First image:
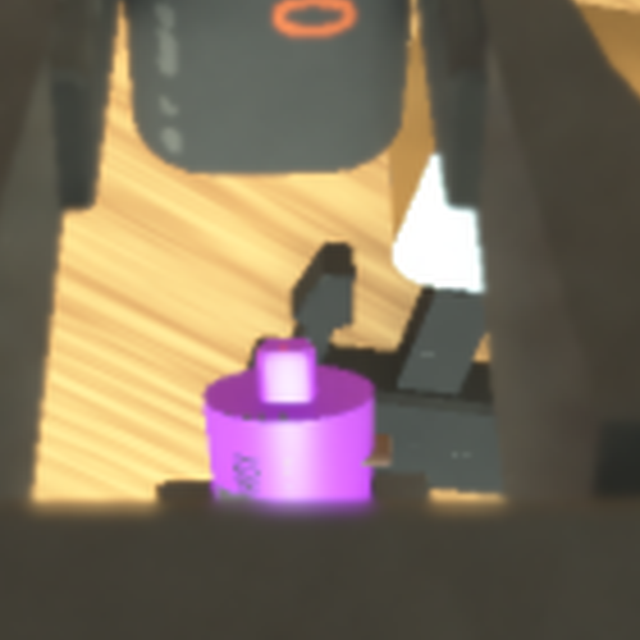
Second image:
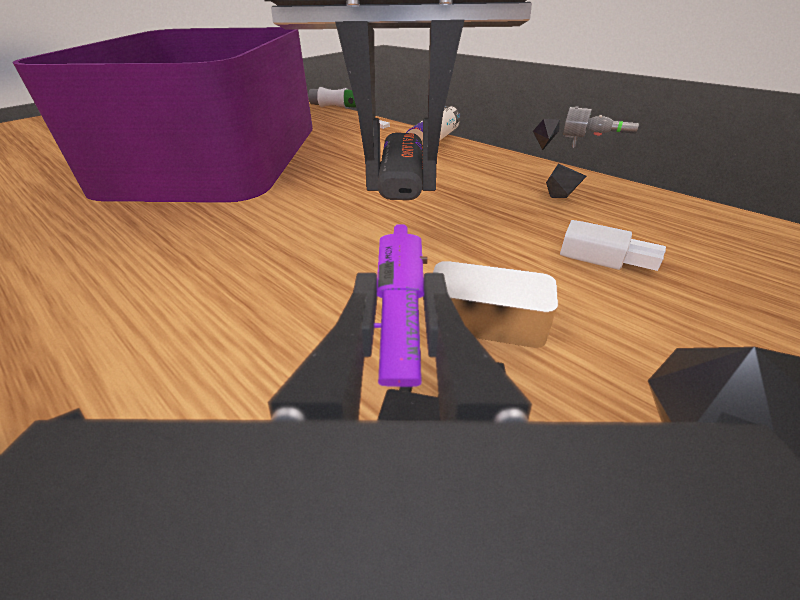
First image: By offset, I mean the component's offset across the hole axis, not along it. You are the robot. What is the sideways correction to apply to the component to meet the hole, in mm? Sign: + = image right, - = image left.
+0.8 mm
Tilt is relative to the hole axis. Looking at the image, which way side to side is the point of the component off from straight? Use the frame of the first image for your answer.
Left
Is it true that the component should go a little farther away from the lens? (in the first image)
Yes
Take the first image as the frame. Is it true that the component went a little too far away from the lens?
No
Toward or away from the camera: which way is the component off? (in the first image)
Toward the camera
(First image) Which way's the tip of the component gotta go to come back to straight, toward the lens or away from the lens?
Away
